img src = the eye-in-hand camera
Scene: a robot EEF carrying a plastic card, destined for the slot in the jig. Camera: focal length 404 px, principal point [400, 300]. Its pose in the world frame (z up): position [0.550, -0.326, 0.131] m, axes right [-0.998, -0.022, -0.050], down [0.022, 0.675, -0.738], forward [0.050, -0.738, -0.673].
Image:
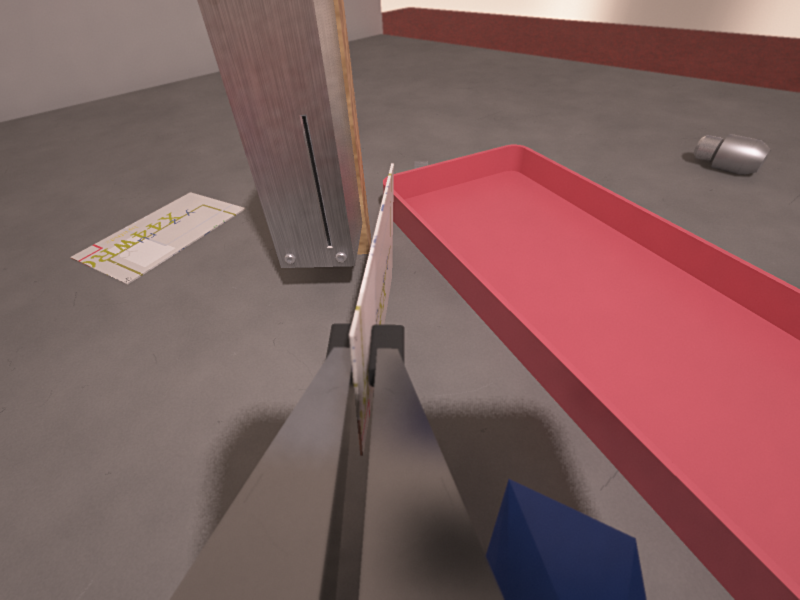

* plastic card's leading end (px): [391, 226]
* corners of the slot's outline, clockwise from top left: [301, 119], [305, 119], [330, 244], [327, 244]
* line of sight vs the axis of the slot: 30°
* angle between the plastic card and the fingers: 5°
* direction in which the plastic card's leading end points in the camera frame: [0.09, -0.67, 0.73]
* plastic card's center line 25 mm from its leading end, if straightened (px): [389, 262]
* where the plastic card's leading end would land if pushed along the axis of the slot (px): [391, 224]
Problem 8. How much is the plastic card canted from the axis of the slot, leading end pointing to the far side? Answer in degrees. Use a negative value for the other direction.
-1
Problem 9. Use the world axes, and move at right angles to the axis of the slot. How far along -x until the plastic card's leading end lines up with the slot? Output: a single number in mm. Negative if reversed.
-27.9
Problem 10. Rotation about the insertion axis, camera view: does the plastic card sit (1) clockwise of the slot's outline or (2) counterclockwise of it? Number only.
1
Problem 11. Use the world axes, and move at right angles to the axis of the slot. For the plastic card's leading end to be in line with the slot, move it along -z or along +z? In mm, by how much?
17.0 mm +z
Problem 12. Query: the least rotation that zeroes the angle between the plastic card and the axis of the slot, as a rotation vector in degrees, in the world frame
[0, 0, 4]
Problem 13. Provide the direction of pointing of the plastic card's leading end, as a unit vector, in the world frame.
[-0.07, -1.00, 0.00]
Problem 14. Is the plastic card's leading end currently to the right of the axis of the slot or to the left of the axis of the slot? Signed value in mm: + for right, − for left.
31.7
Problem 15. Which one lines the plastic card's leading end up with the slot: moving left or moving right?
left
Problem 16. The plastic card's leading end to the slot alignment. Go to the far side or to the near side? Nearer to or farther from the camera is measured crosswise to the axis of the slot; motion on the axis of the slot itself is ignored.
near side
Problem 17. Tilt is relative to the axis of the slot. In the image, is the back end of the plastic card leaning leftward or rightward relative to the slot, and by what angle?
Leftward, 4°
